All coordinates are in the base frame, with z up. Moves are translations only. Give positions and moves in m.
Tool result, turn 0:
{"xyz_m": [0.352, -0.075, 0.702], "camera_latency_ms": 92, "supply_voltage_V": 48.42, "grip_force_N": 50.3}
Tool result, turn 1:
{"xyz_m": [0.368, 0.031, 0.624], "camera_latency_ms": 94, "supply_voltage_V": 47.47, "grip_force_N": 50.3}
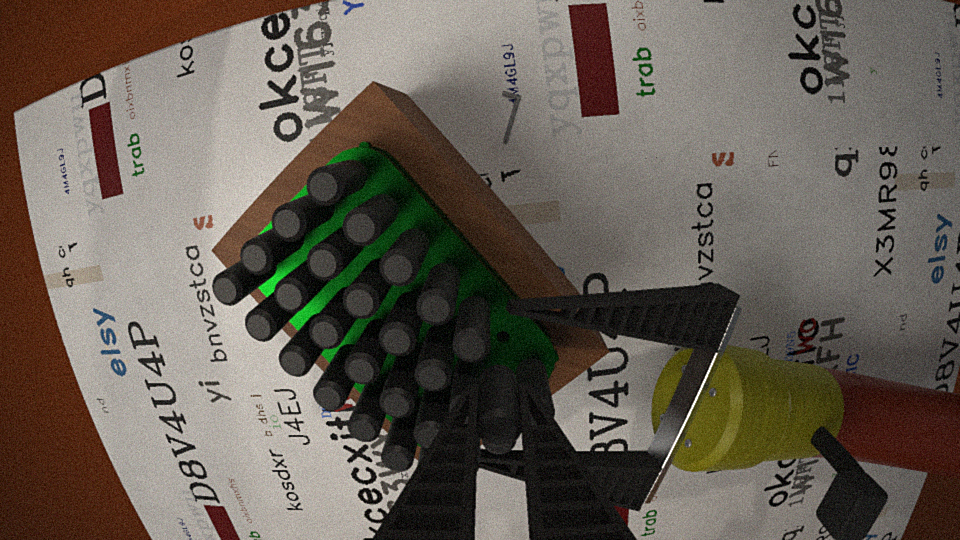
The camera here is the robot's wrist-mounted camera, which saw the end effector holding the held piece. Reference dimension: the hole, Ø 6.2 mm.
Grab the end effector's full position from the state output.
[0.368, 0.031, 0.624]
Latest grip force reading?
50.3 N
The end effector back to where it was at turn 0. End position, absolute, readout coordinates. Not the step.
[0.352, -0.075, 0.702]
